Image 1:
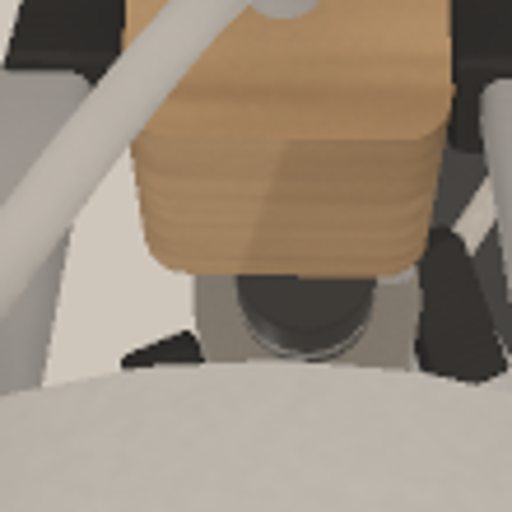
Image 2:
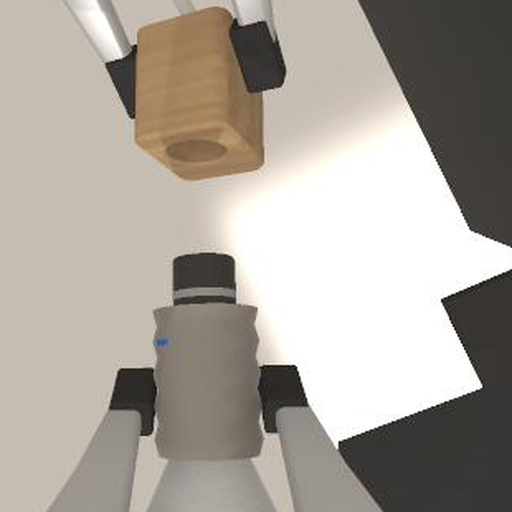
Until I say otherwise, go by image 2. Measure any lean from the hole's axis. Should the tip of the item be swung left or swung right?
It should be swung right.
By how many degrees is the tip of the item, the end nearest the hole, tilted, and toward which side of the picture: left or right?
1.8° to the left
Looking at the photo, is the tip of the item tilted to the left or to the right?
To the left.
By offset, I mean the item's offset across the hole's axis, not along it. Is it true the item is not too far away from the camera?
Yes
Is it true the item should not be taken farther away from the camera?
No
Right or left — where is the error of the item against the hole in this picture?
Right
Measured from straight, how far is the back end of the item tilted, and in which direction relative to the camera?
1.7°, away from the camera
